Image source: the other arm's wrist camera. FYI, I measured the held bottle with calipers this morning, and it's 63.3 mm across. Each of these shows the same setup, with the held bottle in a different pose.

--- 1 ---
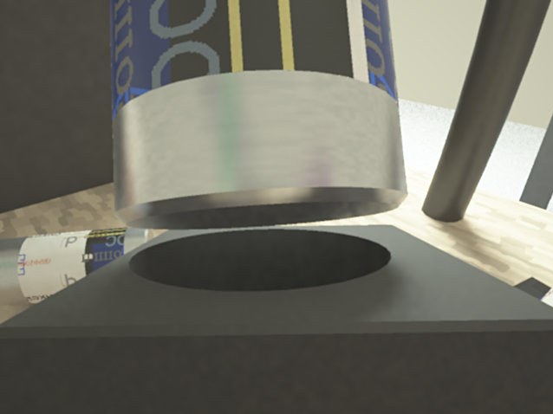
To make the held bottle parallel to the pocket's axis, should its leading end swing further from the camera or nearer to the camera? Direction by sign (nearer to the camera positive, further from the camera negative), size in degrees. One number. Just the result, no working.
-12

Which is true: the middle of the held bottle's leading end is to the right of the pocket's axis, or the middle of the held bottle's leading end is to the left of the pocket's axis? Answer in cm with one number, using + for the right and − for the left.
0.08
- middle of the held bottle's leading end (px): (264,219)

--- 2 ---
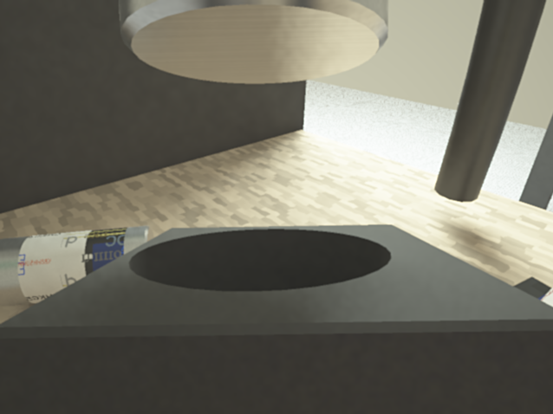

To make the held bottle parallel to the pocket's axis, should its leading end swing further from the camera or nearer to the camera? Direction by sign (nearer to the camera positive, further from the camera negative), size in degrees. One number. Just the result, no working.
0

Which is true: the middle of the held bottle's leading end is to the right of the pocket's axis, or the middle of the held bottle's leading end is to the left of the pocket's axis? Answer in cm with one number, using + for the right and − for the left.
0.00
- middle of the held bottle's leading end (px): (257,56)

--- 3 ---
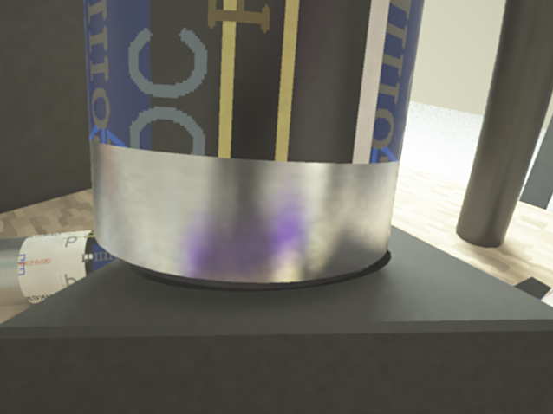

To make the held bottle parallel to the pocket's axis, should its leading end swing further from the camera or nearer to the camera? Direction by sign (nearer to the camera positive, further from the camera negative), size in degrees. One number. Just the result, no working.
7

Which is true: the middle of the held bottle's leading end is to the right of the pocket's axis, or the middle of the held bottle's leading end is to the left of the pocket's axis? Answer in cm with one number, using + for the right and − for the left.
-0.38
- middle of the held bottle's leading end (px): (246,232)

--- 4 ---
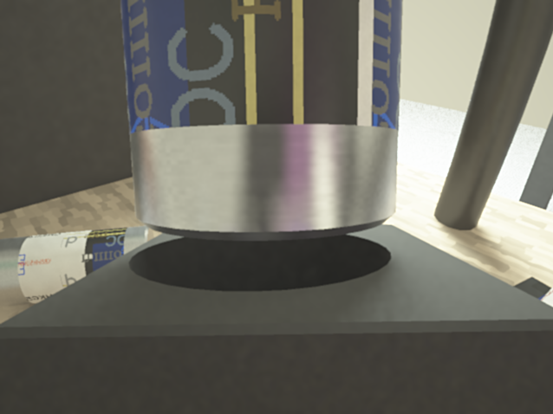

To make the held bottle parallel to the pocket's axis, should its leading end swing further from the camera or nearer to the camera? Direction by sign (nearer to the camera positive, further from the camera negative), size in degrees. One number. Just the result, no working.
2

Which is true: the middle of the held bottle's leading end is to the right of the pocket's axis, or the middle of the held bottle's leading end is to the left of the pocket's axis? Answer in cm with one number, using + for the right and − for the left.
0.16
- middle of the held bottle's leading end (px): (267,214)

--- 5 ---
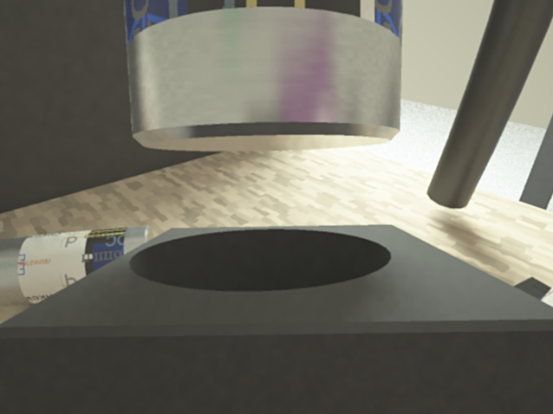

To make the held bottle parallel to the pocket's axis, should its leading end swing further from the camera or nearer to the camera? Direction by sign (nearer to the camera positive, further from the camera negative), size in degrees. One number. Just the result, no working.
0

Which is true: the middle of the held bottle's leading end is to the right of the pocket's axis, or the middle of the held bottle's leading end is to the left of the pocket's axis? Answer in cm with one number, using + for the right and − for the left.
0.21
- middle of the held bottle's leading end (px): (267,145)

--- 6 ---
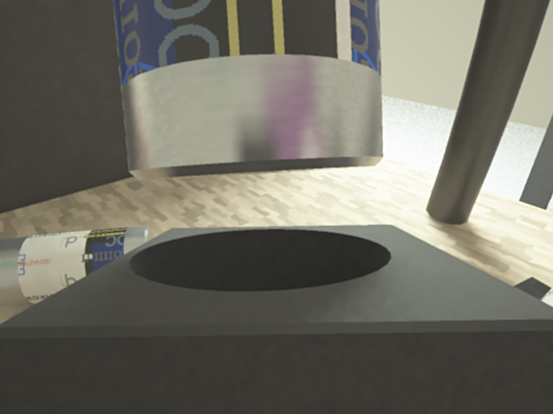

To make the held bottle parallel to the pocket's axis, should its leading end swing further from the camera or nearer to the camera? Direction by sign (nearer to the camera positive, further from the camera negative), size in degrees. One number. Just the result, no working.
-1

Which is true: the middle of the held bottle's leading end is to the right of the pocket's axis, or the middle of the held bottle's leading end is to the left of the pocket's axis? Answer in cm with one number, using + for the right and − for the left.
-0.03
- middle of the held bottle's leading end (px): (259,173)

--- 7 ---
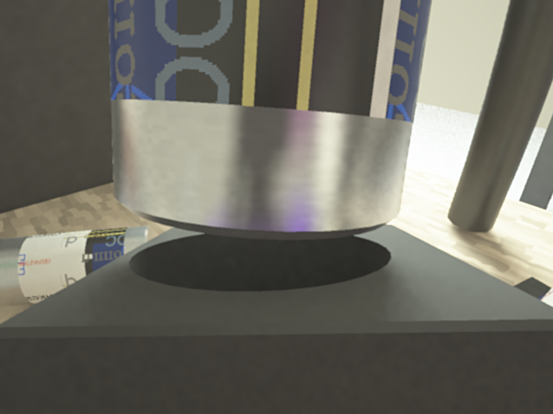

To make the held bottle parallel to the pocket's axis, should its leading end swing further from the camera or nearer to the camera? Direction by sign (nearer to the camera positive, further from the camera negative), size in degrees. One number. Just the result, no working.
7

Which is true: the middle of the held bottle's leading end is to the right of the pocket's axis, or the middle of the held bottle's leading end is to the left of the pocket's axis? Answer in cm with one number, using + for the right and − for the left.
-0.03
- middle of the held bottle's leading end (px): (259,201)

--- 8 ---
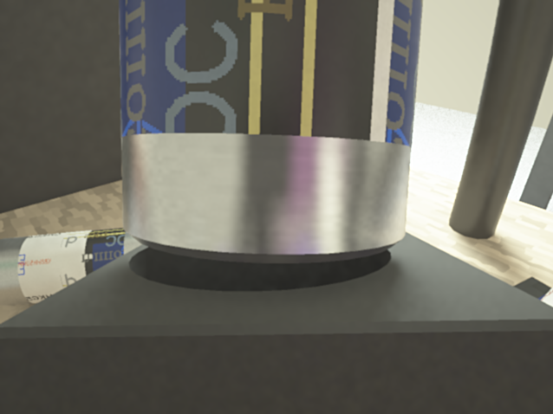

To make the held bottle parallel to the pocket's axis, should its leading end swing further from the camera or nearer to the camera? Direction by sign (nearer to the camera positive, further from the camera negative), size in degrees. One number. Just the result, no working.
0

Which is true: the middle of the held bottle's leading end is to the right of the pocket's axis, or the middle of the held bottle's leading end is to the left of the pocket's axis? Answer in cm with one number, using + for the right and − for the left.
0.10
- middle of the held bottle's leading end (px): (265,230)
